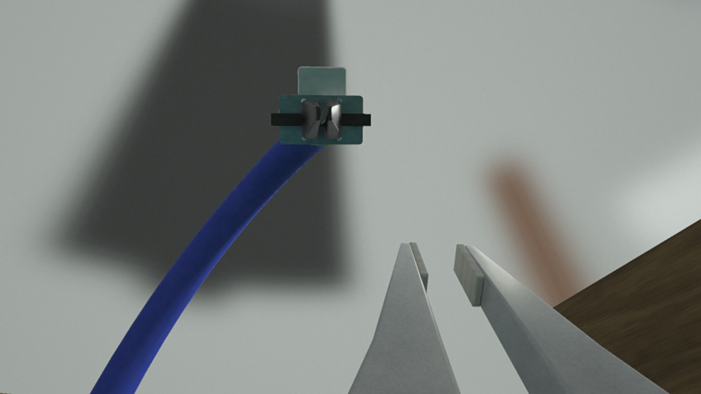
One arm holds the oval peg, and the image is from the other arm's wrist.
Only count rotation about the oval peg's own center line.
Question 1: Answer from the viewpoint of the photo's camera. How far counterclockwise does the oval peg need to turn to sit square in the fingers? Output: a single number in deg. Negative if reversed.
+16

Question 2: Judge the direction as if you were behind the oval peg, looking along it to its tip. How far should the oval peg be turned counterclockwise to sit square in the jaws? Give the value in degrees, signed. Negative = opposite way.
-16
